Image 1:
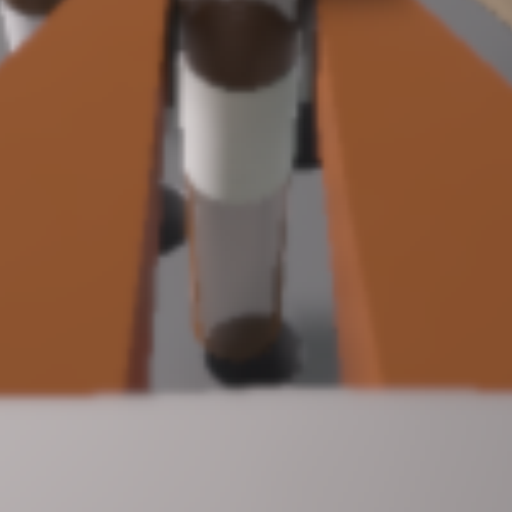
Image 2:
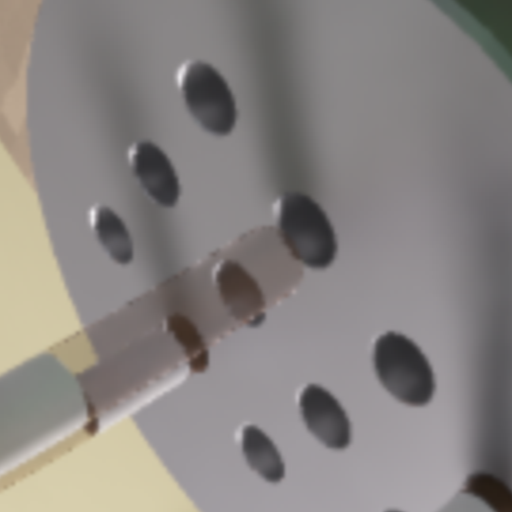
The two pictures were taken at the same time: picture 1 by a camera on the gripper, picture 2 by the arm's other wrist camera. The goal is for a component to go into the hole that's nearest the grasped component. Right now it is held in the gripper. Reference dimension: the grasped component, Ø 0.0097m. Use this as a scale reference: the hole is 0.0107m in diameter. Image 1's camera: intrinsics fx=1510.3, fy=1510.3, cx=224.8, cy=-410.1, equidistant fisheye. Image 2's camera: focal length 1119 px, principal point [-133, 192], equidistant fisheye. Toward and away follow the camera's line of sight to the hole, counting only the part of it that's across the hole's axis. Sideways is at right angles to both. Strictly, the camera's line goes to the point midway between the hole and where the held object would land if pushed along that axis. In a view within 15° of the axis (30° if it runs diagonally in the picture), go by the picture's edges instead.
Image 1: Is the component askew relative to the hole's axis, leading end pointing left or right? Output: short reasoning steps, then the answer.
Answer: Leading end at [236, 324]
50 mm back along its center line: [239, 76]
If it were straight, that would be at [222, 53]
The difference has a component of 16.6 px right
At about 11.84 px/mm, that's 16.6 / 11.84 = 1.4 mm
Its back end leans asin(1.4 / 50) = 2° that way, so its leading end points left
Final answer: left

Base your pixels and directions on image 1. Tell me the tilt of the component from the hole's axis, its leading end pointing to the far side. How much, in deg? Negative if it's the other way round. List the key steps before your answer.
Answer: Leading end at [236, 324]
50 mm back along its center line: [239, 76]
If it were straight, that would be at [222, 53]
The difference has a component of 23.2 px to the near side
At about 9.22 px/mm, that's 23.2 / 9.22 = 2.5 mm
Its back end leans asin(2.5 / 50) = 3° that way, so its leading end points to the far side
Final answer: 3
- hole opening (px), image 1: [254, 352]
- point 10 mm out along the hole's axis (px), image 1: [252, 312]
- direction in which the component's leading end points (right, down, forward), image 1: [0.00, 0.80, 0.60]
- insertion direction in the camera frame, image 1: [0.03, 0.83, 0.56]
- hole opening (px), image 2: [305, 230]
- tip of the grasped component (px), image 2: [278, 257]
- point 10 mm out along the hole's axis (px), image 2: [251, 264]
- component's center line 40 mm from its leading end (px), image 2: [36, 403]
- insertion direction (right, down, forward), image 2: [0.86, -0.41, 0.31]
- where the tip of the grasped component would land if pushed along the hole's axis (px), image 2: [301, 242]
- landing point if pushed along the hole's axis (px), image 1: [237, 342]
